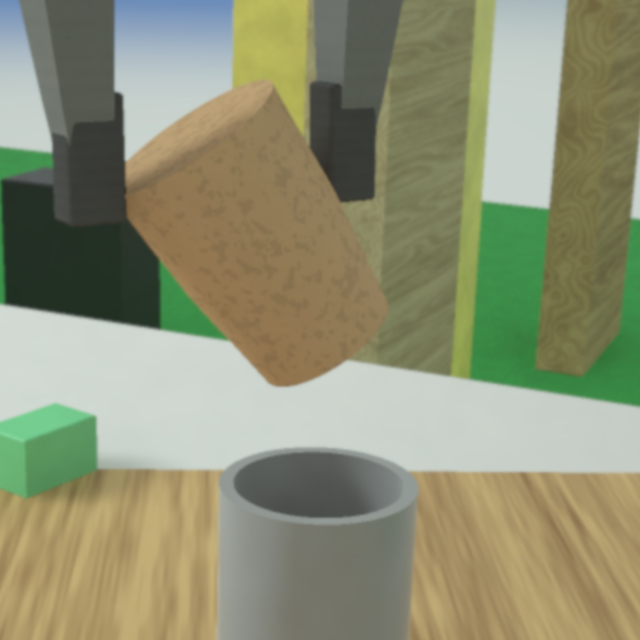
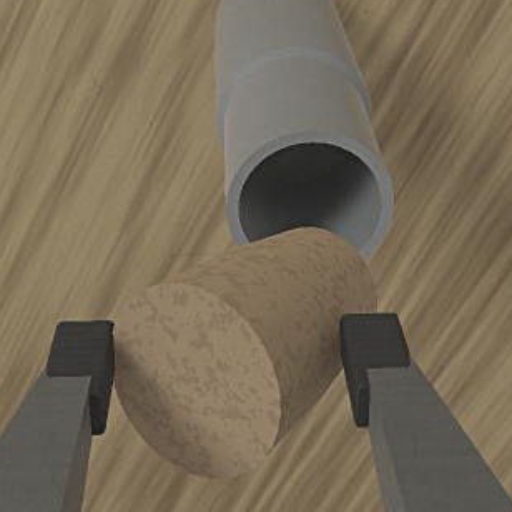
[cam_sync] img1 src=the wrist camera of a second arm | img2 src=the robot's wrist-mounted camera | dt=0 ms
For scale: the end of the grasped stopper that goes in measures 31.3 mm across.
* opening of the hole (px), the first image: [318, 483]
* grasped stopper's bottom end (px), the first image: [326, 339]
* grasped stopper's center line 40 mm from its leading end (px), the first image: [203, 158]
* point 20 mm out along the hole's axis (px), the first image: [322, 382]
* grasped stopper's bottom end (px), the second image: [316, 290]
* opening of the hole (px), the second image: [310, 207]
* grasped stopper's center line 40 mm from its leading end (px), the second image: [205, 371]
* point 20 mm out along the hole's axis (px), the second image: [318, 254]
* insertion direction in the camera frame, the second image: [-0.03, -0.41, 0.91]
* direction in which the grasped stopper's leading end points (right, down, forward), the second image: [0.52, -0.20, 0.83]
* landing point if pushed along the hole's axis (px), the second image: [304, 218]
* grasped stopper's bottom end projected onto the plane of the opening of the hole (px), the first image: [320, 489]
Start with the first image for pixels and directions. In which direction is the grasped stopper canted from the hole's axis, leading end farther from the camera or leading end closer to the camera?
farther
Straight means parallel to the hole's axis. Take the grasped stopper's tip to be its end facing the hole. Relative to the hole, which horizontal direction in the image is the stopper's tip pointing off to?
Right
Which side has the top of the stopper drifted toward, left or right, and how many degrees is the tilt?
Left, 33°
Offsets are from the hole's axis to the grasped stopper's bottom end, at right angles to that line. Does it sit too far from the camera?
No.
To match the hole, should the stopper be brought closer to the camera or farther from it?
Farther
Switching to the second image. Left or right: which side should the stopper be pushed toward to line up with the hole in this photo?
right
